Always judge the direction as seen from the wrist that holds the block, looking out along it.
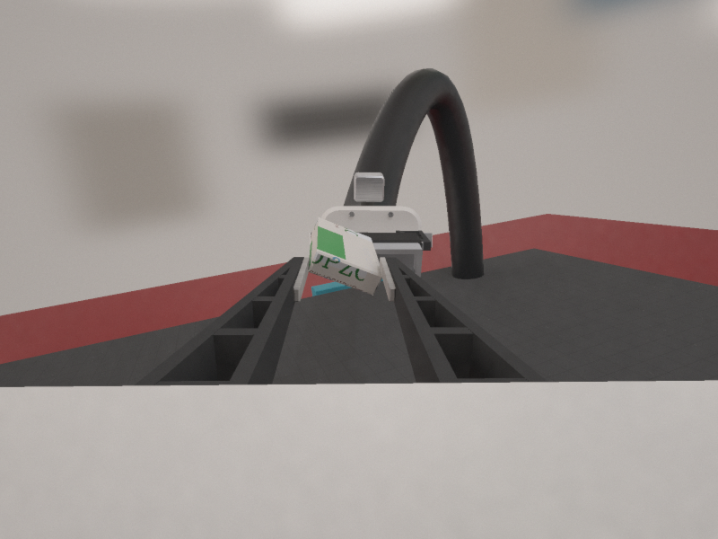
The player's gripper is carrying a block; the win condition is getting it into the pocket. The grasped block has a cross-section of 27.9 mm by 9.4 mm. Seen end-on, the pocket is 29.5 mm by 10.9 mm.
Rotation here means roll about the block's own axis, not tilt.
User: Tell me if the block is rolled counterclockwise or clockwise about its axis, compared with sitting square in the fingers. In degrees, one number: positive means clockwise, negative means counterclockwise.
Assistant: 23

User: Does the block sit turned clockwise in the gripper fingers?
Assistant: yes
